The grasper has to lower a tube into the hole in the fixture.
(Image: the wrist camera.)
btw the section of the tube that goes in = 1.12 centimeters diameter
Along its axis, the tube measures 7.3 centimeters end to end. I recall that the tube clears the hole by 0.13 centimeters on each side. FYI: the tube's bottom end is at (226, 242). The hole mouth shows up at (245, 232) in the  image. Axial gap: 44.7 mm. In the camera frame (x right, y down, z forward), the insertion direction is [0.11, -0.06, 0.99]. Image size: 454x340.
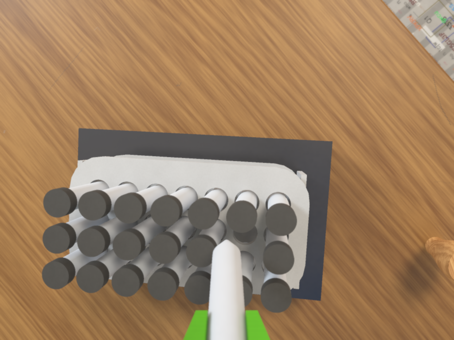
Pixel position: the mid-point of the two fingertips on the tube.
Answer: (226, 319)
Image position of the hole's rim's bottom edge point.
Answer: (244, 245)
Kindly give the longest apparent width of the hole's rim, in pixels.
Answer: 25
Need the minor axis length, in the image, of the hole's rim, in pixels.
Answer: 24
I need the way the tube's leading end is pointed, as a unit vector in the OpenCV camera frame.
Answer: [0.00, -0.29, 0.96]
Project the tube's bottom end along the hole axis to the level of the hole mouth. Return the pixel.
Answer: (235, 220)
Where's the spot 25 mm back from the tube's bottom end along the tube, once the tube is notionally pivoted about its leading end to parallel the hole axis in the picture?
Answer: (218, 262)
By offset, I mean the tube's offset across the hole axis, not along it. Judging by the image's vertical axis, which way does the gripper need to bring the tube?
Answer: Down
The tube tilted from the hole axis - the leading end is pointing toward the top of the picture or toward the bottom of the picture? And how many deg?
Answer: 13.0 degrees up
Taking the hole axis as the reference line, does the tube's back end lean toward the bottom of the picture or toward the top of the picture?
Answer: Down
